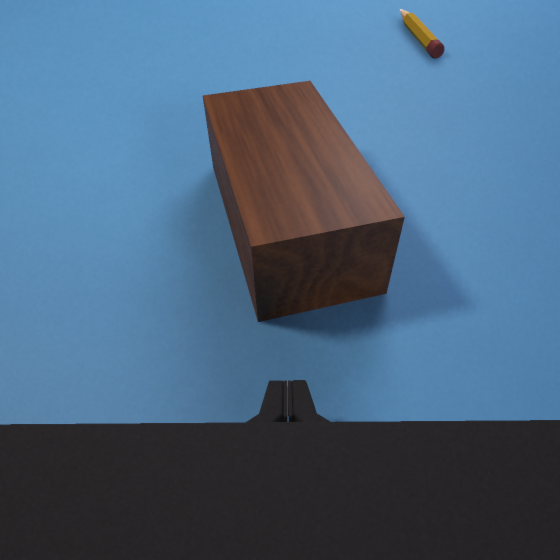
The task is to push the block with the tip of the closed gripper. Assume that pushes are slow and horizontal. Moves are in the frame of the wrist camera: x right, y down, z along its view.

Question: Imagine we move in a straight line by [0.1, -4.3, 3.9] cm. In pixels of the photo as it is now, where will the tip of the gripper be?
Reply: [288, 265]

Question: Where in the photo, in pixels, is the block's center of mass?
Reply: [287, 186]

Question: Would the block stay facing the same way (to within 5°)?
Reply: Yes
